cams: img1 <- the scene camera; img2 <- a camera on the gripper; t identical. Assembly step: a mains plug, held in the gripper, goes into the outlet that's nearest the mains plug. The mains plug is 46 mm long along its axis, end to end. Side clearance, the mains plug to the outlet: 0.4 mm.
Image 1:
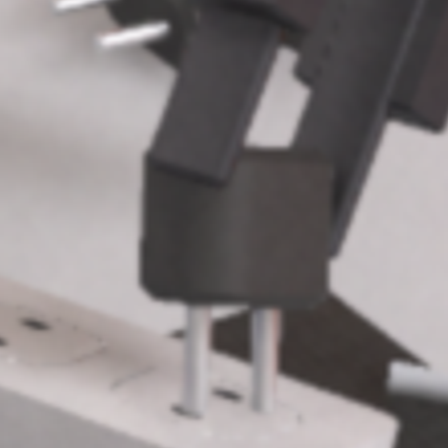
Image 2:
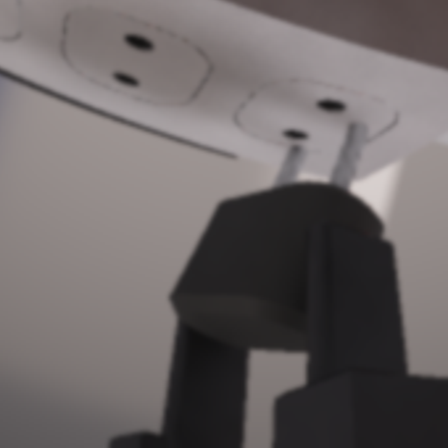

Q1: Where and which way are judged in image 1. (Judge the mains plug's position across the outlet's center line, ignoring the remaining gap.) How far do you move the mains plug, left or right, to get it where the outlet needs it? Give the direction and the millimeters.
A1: 3.9 mm left
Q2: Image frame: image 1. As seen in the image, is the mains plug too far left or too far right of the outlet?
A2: Too far right
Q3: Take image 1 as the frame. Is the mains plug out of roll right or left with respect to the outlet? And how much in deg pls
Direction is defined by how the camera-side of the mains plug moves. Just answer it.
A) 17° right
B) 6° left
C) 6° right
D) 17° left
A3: D
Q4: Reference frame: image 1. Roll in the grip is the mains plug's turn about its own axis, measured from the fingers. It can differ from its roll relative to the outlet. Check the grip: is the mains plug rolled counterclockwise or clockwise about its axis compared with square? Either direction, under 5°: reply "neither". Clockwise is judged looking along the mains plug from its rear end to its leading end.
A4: Clockwise
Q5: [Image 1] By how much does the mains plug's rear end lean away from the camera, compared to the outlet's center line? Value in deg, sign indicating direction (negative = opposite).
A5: 11
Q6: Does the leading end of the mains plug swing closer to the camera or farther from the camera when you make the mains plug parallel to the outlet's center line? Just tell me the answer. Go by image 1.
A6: Farther
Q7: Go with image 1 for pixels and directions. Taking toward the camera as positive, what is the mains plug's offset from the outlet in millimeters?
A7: 6.1 mm
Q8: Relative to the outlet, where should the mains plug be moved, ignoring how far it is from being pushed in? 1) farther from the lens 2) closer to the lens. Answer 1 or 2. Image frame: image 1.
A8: 1
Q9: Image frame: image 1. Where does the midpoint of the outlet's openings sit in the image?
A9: [207, 403]
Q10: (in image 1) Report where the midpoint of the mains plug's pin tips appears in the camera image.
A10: [228, 412]
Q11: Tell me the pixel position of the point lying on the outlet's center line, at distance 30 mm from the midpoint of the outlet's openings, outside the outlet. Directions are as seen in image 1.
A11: [246, 238]
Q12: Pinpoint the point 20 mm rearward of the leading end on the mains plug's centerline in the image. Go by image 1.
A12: [233, 295]
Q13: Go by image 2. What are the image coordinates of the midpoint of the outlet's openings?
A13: [312, 121]
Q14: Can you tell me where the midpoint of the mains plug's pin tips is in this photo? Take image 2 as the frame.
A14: [328, 138]
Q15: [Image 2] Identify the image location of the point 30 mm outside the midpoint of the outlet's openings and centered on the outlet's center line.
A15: [288, 262]
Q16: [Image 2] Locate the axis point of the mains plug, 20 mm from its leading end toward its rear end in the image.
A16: [296, 217]
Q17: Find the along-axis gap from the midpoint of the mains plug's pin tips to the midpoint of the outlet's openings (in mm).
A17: 1.0
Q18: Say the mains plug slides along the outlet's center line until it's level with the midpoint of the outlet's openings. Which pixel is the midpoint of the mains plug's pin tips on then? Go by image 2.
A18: [328, 134]
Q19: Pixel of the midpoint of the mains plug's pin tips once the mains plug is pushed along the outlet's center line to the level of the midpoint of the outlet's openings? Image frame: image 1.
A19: [227, 418]
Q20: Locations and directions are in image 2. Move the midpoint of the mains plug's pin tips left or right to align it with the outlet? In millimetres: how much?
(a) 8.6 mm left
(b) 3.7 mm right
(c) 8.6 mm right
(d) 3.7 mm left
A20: d
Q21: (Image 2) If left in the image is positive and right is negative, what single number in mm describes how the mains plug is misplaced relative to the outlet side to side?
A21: -3.7 mm
